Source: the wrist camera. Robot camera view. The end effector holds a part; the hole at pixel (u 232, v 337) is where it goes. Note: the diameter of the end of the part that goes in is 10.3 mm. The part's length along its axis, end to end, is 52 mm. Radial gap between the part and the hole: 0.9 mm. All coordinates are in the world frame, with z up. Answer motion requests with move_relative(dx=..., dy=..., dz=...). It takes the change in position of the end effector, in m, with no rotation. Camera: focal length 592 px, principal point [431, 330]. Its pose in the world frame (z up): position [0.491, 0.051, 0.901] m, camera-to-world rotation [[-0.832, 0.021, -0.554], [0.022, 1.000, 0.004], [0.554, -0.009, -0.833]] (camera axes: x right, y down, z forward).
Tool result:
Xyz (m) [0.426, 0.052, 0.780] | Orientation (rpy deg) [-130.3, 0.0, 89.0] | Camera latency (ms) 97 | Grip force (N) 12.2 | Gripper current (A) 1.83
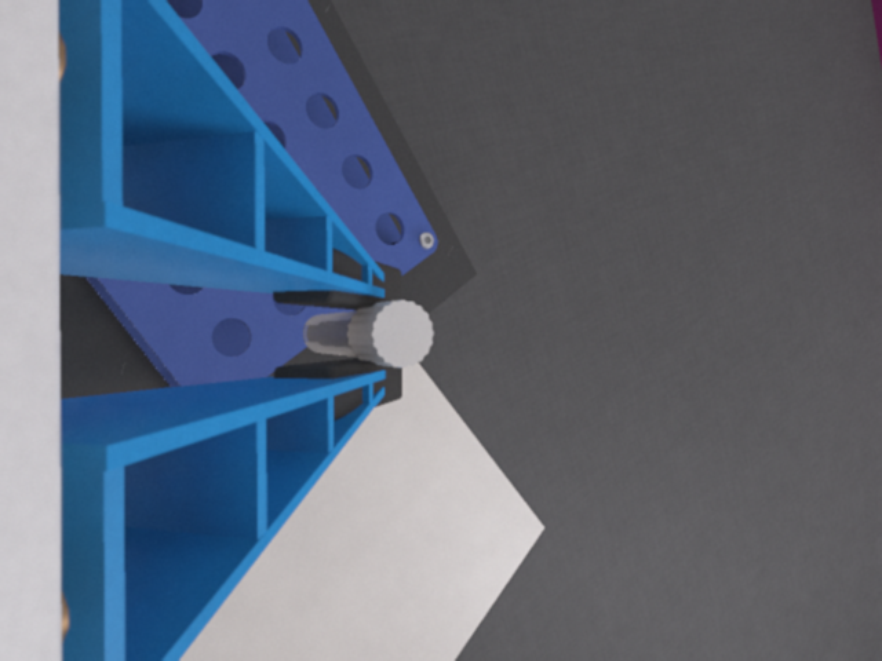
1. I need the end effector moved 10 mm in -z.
move_relative(dx=0.000, dy=0.000, dz=-0.010)
